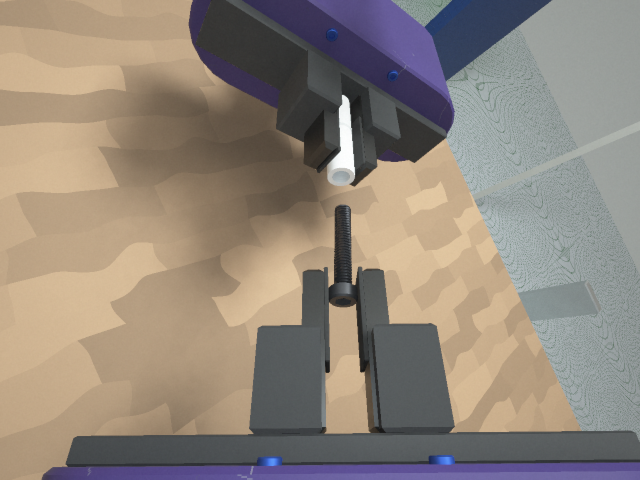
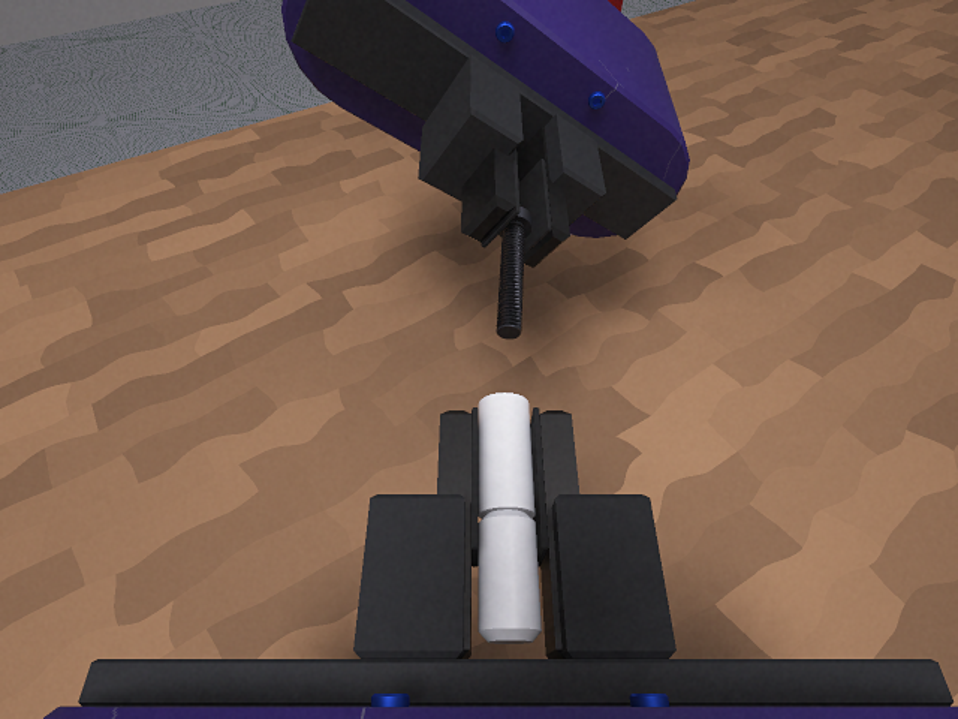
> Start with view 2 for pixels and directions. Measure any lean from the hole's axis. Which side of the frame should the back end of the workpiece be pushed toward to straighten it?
Left
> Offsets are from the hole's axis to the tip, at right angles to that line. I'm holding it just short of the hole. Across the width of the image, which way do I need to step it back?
To the left.
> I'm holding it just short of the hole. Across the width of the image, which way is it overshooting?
To the right.
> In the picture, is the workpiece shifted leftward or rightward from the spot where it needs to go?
It's shifted rightward.
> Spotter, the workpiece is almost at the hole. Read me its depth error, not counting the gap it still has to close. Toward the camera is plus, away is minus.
+1.9 mm
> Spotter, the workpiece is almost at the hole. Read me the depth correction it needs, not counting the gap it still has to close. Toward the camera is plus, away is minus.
-1.9 mm
